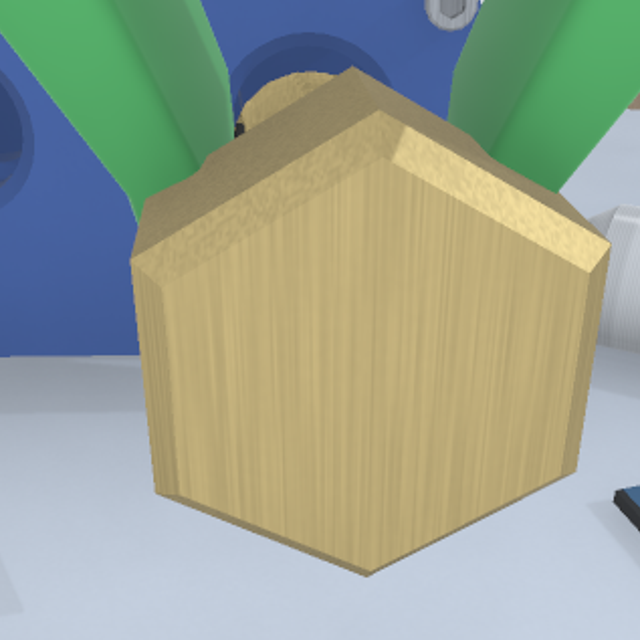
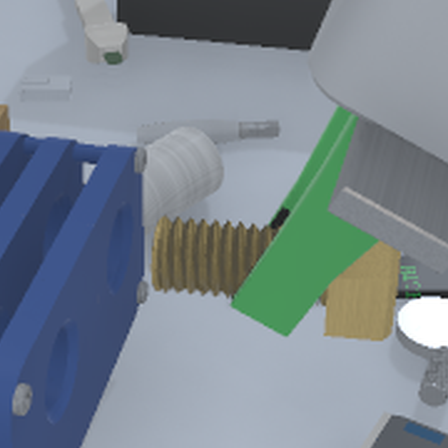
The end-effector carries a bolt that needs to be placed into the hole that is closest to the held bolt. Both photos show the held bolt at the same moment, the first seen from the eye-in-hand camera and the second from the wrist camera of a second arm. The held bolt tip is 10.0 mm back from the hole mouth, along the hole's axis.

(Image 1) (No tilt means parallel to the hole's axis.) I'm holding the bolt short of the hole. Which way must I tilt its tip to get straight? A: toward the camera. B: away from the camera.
A
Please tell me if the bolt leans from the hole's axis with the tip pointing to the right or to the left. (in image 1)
left
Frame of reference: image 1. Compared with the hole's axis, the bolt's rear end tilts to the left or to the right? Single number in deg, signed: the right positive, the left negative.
4
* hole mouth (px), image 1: [308, 129]
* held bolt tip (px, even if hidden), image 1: [309, 152]
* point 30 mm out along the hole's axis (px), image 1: [312, 210]
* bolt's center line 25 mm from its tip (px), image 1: [328, 219]
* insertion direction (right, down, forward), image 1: [-0.03, -0.51, 0.86]
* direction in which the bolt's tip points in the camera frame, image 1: [-0.09, -0.48, 0.87]
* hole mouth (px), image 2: [120, 248]
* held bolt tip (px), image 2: [158, 253]
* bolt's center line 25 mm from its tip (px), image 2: [256, 261]
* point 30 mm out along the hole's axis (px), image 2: [235, 265]
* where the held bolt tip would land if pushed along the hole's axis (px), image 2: [120, 248]
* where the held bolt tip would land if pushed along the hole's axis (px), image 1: [308, 129]
